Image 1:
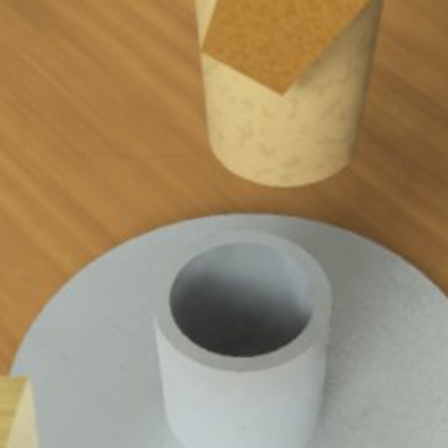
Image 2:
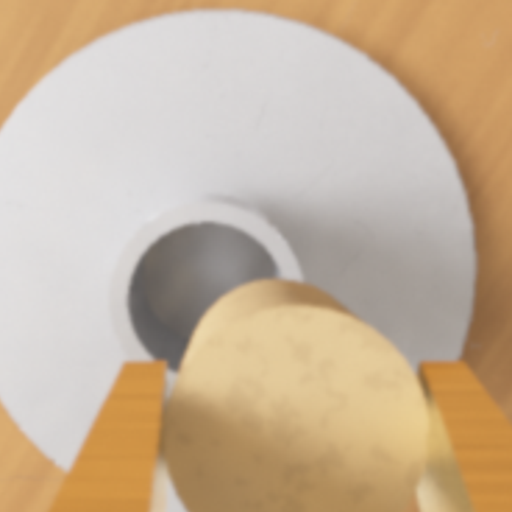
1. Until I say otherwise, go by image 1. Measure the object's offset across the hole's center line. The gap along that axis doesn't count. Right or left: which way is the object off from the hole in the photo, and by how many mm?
Right, 7.8 mm
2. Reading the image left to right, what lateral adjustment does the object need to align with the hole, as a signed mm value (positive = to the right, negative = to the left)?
-7.8 mm
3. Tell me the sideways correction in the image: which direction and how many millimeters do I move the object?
Left, 7.8 mm
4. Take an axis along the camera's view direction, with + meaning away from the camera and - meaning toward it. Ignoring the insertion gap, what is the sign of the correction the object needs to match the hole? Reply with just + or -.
-
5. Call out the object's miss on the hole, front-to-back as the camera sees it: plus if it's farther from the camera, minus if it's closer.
+9.7 mm
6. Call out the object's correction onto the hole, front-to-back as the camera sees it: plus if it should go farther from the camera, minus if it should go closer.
-9.7 mm
